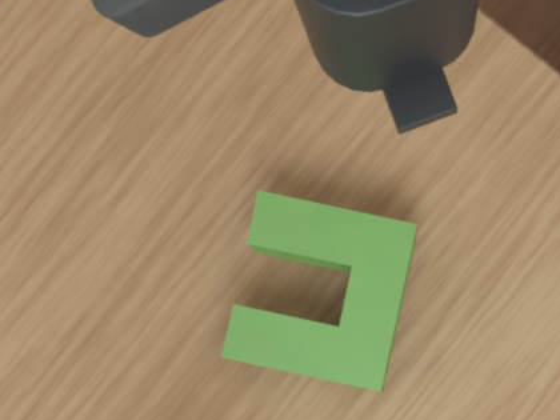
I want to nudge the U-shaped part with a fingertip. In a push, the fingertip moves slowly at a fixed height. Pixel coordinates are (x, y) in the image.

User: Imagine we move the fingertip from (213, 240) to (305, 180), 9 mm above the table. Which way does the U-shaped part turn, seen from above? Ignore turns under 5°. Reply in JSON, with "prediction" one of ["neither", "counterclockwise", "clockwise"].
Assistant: {"prediction": "clockwise"}
